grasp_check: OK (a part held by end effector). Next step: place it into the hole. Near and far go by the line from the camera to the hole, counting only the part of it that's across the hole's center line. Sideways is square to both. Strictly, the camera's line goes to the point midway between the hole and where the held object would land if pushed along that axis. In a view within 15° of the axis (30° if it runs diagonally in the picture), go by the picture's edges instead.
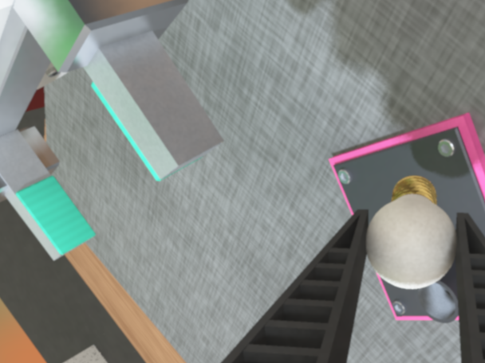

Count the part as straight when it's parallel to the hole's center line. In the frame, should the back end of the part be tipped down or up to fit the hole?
up
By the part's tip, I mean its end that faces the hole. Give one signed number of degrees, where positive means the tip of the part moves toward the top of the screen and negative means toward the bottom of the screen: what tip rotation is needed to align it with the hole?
-23
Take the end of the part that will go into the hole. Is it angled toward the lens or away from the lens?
Away from the lens
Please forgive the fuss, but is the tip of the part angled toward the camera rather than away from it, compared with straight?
No
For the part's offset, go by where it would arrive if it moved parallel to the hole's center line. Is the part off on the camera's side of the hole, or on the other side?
the camera's side
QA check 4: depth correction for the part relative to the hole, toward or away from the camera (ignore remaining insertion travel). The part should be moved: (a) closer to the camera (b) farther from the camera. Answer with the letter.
b
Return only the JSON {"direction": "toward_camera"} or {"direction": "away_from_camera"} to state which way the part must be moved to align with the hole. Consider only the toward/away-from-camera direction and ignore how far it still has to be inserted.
{"direction": "away_from_camera"}
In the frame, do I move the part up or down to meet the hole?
down
